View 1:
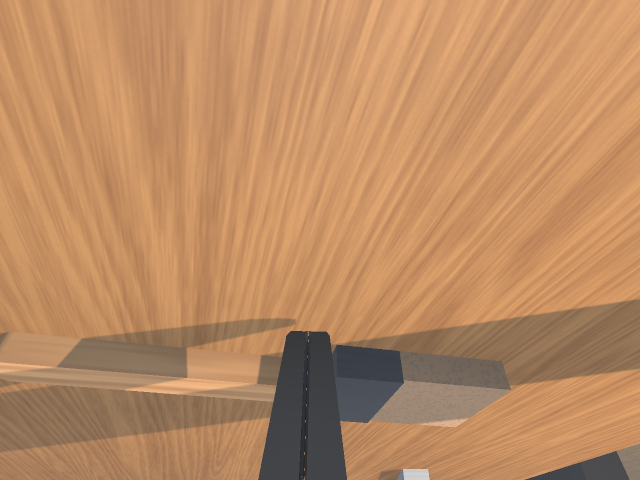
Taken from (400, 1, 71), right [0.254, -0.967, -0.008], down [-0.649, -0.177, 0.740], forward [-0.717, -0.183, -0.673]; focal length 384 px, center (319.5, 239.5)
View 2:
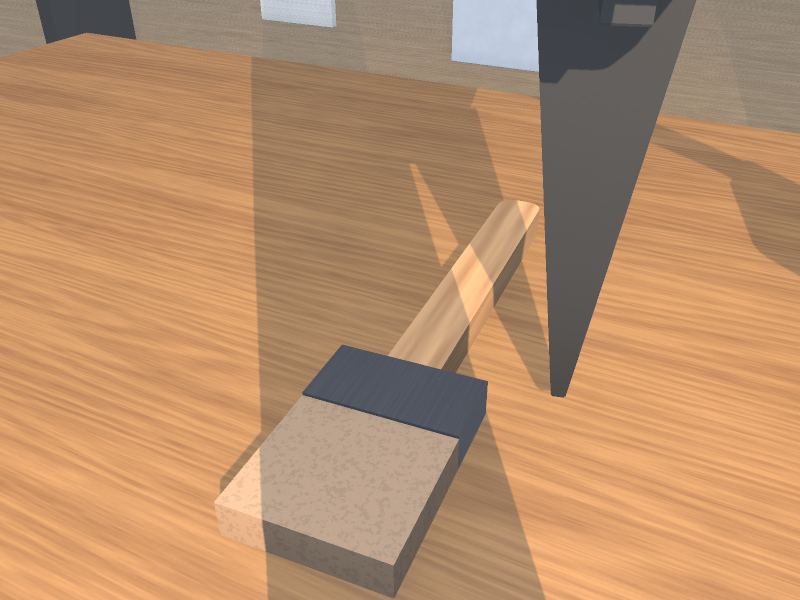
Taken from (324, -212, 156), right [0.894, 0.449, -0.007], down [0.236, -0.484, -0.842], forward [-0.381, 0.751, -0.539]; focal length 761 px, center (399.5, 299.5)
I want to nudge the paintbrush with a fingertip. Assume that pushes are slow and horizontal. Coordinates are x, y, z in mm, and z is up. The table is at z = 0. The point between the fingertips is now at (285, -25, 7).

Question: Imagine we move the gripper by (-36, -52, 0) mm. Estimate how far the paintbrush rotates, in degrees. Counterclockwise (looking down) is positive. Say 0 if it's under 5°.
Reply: -12

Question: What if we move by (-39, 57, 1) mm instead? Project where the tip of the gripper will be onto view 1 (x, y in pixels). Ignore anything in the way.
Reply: (141, 364)

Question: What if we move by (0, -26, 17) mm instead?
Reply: (384, 391)
